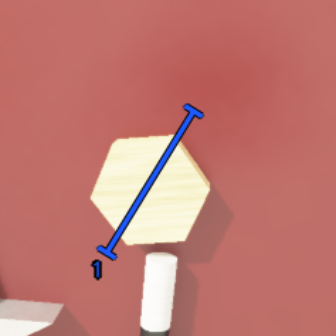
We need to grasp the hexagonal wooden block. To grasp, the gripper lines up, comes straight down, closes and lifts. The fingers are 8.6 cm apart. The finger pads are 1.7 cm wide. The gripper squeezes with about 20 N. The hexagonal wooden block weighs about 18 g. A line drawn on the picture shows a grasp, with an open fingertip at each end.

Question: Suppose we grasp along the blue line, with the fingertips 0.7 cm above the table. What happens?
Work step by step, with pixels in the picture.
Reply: Open fingertips: (106, 252) and (193, 111)
Way in: clear.
The fingers overlap it by 0.6 cm from their tips.
Width at the pads: 5.8 cm
Once gripped, the pads press on it head-on.
Weight: about 18 g
Center of mass: (151, 190), 0.3 cm horizontally from the middle of where it's gripped
The pads can hold that.
Answer: It's held firmly, and lifts cleanly.
